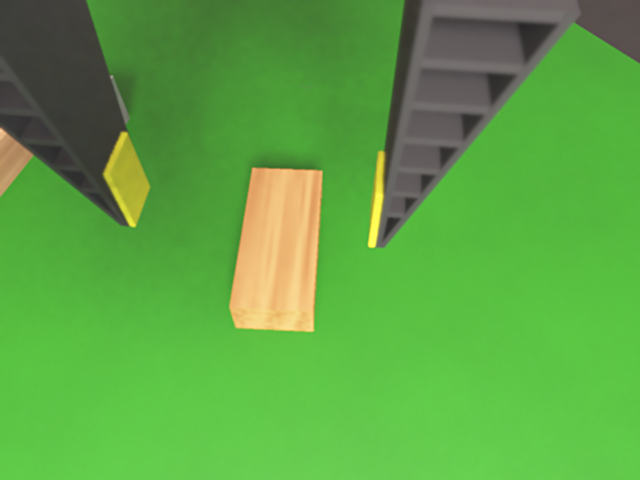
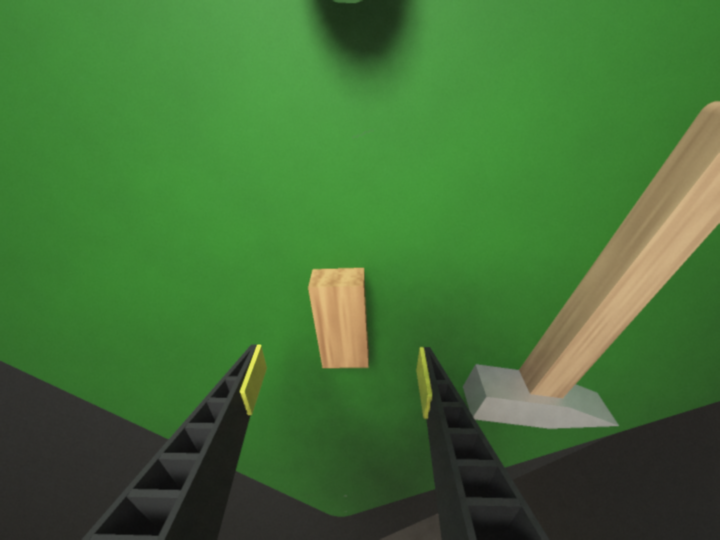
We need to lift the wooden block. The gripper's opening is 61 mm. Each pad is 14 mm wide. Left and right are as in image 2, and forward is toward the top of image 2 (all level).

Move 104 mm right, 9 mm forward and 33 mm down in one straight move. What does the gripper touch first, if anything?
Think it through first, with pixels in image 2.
Path of the gripper's tip: (340, 357) to (572, 292)
Height above the table: 44 mm to 11 mm
After 93 mm, a finger hits the hammer at (620, 290).
Answer: The hammer

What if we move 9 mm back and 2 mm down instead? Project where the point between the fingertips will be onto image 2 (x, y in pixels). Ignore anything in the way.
(341, 368)

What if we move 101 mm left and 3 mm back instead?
(93, 357)

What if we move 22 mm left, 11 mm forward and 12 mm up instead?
(274, 362)
